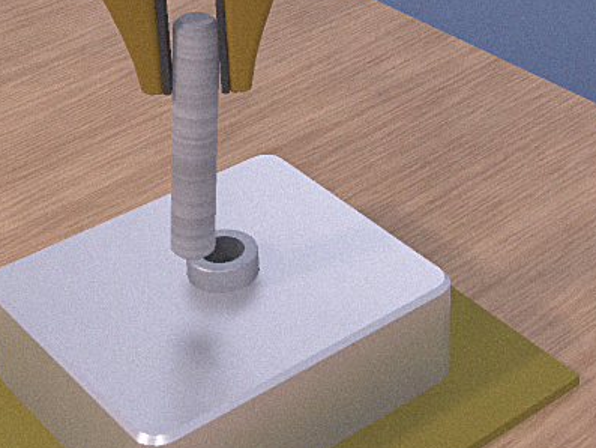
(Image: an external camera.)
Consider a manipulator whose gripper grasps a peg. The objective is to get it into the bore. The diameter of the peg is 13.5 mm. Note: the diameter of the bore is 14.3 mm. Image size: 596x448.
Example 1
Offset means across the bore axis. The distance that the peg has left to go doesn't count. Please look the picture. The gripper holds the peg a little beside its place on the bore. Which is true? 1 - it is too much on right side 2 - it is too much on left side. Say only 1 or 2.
2
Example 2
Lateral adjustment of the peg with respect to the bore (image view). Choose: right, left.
Right
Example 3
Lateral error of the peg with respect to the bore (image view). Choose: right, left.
Left
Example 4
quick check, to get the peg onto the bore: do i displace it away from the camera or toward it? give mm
away from the camera, 11 mm
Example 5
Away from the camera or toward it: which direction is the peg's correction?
Away from the camera.
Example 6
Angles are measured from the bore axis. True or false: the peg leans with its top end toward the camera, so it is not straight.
False
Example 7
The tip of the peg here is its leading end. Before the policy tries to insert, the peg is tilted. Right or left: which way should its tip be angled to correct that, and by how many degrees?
Right, 5 degrees
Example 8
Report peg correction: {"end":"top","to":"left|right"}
{"end":"top","to":"left"}
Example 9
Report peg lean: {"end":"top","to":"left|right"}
{"end":"top","to":"right"}
